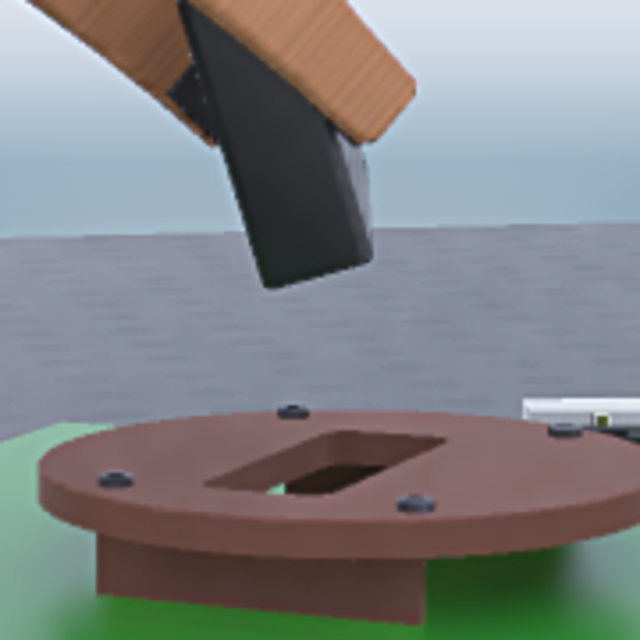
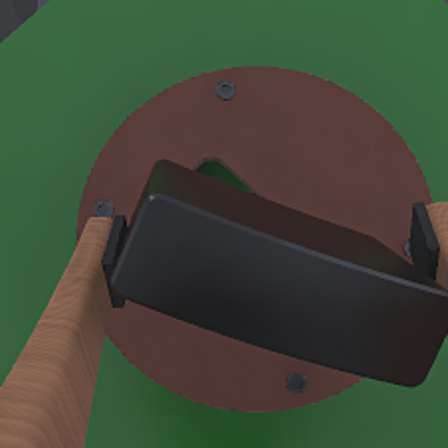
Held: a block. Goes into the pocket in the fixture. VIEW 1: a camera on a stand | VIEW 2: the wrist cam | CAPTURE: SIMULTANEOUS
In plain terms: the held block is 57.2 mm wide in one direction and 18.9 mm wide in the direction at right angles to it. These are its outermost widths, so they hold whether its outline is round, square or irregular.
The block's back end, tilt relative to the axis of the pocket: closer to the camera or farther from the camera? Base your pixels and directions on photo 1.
Closer

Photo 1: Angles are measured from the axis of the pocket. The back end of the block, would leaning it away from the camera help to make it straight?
Yes

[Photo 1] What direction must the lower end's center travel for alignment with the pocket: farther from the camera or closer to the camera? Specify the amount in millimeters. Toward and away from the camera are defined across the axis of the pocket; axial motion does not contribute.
2.9 mm closer

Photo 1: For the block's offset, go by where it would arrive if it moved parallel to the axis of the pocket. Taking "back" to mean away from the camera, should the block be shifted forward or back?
forward

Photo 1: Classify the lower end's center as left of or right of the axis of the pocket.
Left

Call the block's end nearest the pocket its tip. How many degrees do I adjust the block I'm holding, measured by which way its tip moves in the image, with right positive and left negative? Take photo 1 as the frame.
-16°

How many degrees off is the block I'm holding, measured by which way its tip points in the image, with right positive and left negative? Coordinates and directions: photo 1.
16°

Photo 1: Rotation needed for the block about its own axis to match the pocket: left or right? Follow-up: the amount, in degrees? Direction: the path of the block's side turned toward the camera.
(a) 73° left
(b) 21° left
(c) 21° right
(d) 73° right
b

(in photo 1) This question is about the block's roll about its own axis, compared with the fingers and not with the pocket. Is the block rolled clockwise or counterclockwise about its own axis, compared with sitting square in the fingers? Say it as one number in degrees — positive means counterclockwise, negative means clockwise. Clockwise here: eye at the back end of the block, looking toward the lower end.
-25

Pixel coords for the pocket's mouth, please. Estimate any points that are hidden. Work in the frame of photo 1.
[330, 461]

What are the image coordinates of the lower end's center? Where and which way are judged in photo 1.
[318, 229]

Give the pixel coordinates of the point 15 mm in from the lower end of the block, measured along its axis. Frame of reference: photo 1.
[294, 147]

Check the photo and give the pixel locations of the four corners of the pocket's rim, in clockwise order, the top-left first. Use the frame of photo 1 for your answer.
[192, 486], [334, 429], [457, 438], [325, 497]

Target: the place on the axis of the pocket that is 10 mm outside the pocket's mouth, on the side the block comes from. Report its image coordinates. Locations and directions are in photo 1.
[330, 403]

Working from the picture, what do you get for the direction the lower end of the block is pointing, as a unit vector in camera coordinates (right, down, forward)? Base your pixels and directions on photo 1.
[0.29, 0.90, 0.33]

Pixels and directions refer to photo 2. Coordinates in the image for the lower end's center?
[256, 236]

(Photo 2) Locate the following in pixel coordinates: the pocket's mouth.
[260, 246]

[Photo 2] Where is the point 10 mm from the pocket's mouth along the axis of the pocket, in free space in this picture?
[263, 243]

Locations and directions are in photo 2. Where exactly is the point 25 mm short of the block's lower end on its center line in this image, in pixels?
[271, 264]

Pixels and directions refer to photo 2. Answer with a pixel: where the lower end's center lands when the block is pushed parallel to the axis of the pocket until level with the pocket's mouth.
[248, 250]

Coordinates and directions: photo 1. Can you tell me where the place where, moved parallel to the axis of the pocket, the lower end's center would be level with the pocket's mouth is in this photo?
[317, 458]
